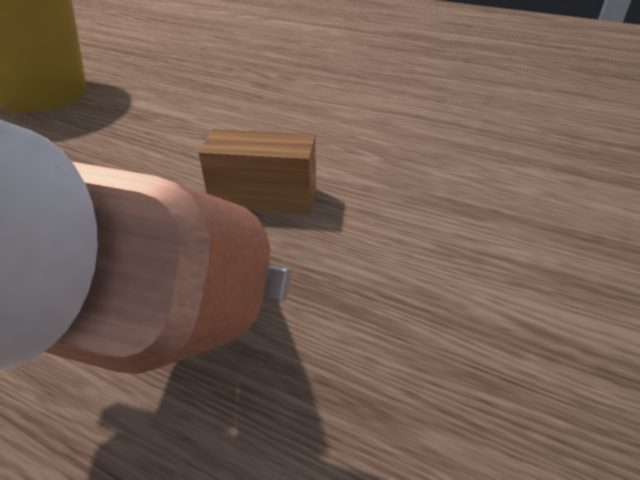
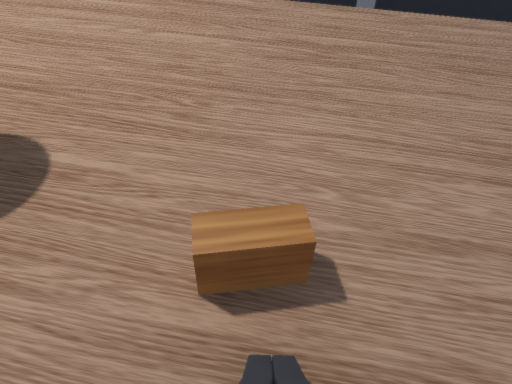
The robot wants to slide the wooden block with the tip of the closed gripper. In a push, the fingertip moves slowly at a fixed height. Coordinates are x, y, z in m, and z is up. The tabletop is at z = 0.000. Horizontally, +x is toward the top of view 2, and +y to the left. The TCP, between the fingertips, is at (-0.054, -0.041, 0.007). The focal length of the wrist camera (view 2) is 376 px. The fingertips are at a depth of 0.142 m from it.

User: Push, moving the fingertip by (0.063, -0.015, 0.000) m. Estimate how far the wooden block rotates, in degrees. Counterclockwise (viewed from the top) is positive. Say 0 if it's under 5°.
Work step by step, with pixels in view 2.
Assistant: The push goes from (270, 379) to (296, 245).
In view 2, it goes mostly up.
The center of mass is at (251, 249). Projected to the push's height, it's at (250, 260).
The push's line passes right of the center of mass.
Pushing up, right of the center of mass, turns it counterclockwise.
Answer: 42

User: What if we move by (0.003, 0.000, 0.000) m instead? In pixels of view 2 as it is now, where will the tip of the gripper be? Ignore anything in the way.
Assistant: (270, 372)
